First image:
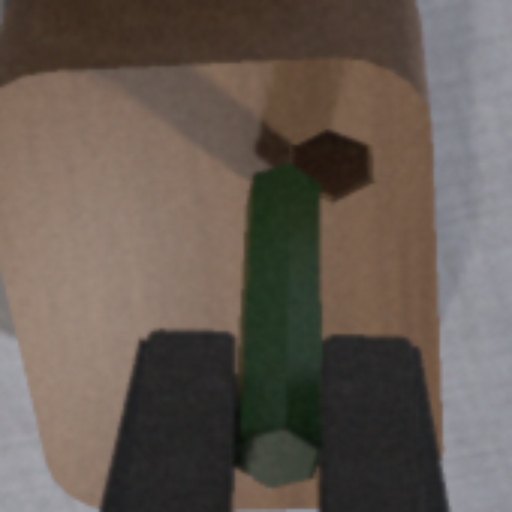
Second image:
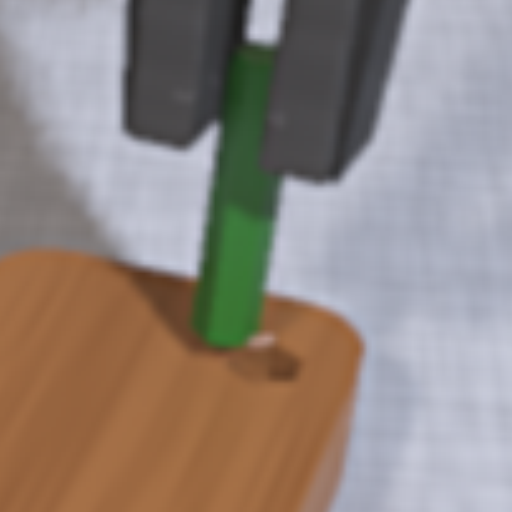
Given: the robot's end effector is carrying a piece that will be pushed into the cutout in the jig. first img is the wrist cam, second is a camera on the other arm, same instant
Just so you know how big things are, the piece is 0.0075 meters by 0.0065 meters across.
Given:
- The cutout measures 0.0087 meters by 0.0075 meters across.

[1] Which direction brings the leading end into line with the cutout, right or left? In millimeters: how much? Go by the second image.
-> 4.6 mm right

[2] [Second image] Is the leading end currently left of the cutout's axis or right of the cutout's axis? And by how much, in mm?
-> 4.6 mm left

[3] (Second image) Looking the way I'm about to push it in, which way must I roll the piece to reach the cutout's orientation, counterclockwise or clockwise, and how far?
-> Counterclockwise, 15°.

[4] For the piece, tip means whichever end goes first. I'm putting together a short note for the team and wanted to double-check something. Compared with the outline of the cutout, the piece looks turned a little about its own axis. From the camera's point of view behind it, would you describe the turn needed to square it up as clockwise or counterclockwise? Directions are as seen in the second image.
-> Counterclockwise

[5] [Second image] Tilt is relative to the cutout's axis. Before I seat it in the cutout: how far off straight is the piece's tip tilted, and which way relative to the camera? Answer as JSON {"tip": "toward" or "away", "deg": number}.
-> {"tip": "toward", "deg": 5}

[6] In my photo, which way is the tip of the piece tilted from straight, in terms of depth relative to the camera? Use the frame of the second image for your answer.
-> Toward the camera
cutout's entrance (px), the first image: (329, 166)
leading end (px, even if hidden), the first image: (283, 191)
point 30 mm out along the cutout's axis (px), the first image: (334, 426)
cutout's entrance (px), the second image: (263, 359)
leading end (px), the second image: (223, 334)
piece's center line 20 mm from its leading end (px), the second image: (249, 164)
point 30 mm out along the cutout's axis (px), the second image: (298, 111)
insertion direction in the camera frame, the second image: [-0.02, 0.75, 0.66]
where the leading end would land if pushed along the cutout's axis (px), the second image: (221, 353)
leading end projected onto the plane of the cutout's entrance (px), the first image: (283, 172)

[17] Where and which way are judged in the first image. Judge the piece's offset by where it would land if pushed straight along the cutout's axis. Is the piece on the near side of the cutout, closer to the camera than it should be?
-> No

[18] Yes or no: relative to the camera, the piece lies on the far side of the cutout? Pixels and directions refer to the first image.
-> Yes
